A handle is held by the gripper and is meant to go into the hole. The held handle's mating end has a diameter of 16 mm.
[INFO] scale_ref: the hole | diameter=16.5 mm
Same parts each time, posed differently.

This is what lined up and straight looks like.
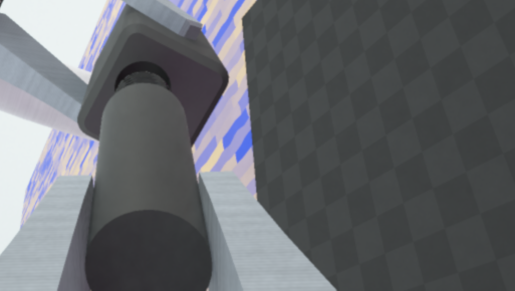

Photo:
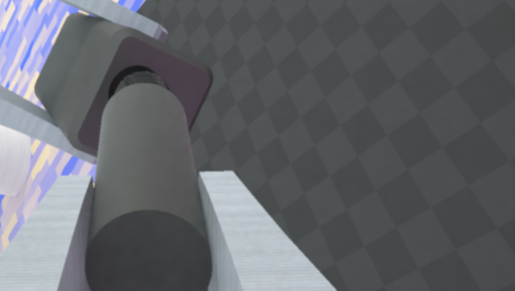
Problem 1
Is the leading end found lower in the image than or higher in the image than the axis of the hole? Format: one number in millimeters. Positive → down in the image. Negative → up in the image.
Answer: 0.0
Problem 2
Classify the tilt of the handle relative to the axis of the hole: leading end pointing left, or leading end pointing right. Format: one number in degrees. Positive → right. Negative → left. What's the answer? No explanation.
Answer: 19
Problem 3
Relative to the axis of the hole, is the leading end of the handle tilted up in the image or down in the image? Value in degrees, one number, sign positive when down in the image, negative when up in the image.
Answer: -4
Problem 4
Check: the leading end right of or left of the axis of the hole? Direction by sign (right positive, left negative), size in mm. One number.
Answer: 0.0

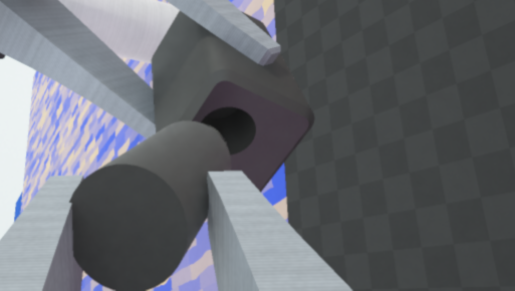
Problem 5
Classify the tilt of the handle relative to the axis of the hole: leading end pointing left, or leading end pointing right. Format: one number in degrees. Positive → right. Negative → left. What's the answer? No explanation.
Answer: 7
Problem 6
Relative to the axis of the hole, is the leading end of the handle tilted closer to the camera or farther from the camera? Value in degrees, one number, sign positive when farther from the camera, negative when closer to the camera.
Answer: 30
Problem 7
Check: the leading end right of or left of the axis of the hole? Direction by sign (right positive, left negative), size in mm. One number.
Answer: -8.6

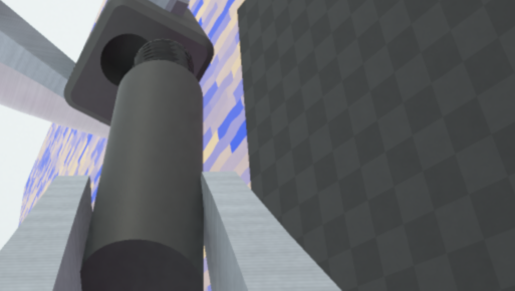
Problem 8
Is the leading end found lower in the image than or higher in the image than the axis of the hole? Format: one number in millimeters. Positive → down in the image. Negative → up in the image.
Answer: -2.2
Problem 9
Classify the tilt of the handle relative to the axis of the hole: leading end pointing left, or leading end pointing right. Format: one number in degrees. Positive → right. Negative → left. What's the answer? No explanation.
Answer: 5
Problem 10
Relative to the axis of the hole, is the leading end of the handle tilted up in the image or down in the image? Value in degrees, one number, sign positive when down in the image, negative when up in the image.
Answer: -10
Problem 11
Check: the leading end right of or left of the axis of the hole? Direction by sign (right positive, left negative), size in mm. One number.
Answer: 9.5

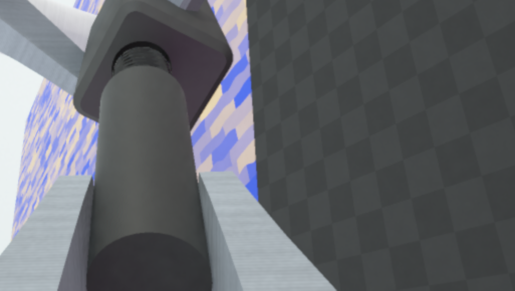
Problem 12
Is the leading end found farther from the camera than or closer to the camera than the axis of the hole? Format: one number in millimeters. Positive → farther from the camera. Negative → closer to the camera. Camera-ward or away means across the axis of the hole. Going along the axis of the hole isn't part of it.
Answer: 0.2
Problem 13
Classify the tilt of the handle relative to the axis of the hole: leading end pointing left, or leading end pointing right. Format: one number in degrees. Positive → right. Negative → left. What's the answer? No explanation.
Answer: 0
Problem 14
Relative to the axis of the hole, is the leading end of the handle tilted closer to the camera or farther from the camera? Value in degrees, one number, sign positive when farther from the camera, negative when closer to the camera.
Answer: 0
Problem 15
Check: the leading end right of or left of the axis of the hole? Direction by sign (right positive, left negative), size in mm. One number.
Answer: 0.1

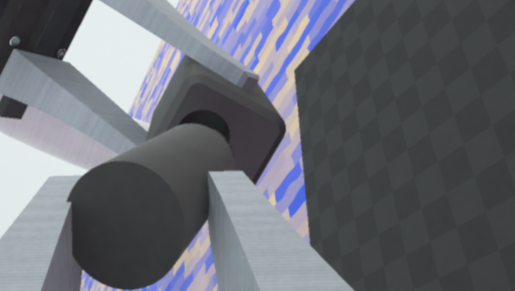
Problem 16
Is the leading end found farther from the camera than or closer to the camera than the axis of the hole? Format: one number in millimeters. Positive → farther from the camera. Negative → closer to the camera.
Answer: -0.1
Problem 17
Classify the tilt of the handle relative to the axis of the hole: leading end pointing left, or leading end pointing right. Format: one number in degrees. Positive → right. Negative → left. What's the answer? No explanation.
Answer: 9
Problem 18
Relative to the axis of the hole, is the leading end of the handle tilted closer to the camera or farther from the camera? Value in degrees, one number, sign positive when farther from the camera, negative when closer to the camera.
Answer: 12
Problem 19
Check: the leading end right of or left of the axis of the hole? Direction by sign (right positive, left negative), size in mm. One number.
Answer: -0.2

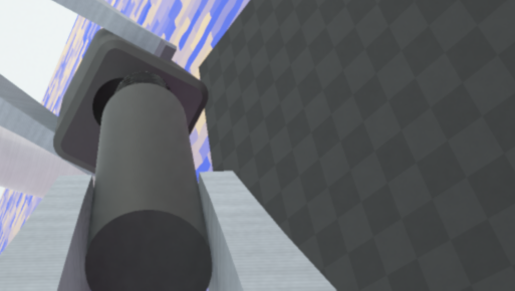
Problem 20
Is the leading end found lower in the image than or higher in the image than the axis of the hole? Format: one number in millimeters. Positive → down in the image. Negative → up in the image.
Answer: -3.1
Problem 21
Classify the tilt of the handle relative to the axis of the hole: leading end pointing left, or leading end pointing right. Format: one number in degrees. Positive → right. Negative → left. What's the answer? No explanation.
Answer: 5
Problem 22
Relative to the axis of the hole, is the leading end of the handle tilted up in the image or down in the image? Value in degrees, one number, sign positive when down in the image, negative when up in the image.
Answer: -7
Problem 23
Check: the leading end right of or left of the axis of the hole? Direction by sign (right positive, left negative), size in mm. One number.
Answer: 5.5

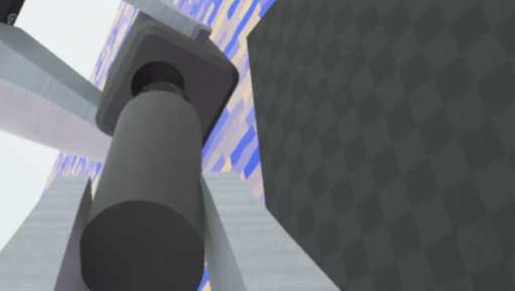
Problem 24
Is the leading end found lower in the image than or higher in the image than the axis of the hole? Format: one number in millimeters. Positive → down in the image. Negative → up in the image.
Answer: 1.9
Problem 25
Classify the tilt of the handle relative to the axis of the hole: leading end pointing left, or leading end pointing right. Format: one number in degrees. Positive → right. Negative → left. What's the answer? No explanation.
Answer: 4
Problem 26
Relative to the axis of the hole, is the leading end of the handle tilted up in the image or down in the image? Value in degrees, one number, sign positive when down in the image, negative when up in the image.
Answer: 0
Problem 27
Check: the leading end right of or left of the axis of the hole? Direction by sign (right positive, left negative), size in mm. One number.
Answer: 0.6
